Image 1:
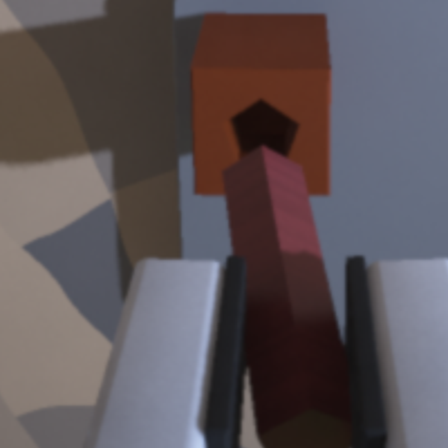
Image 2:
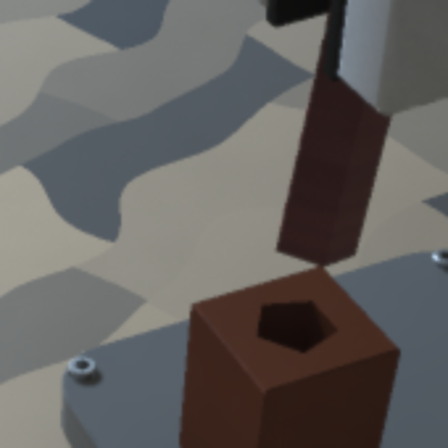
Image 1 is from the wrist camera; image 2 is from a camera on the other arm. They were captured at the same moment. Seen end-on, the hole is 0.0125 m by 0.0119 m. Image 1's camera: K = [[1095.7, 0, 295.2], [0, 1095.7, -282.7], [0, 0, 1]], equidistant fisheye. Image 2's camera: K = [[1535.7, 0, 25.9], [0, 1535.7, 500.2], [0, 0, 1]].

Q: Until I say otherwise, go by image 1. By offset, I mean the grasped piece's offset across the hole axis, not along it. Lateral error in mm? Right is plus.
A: 1 mm

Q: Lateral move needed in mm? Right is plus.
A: -1 mm

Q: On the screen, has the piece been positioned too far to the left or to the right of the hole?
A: It has been positioned too far to the right.

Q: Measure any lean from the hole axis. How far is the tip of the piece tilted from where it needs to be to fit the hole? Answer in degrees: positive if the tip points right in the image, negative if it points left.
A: -8.0°

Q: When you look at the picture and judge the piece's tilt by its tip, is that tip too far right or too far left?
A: The tip is too far left.

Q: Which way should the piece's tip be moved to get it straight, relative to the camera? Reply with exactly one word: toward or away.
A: away

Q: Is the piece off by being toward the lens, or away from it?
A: Away from the lens, 1 mm.

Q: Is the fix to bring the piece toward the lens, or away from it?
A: Toward the lens, 1 mm.

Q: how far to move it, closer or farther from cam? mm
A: closer, 1 mm
